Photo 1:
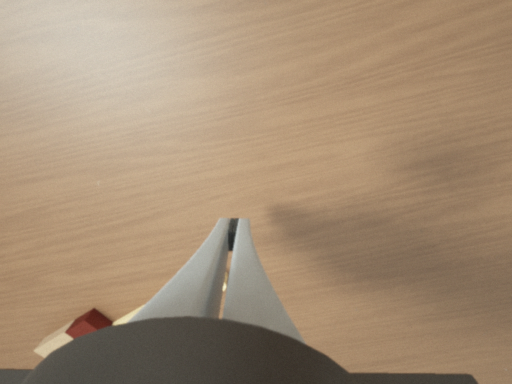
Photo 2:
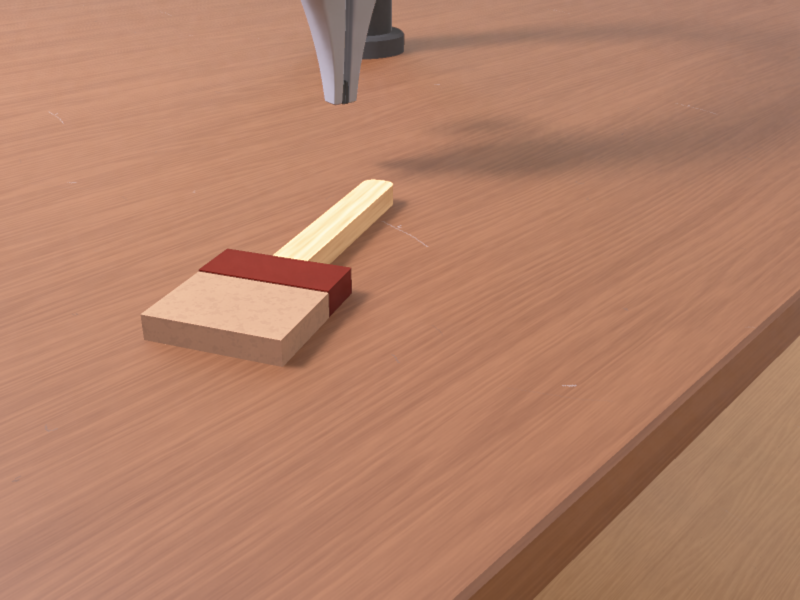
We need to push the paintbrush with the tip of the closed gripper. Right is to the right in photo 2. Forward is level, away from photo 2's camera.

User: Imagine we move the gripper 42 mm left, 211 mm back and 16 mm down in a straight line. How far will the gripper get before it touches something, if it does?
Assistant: All the way
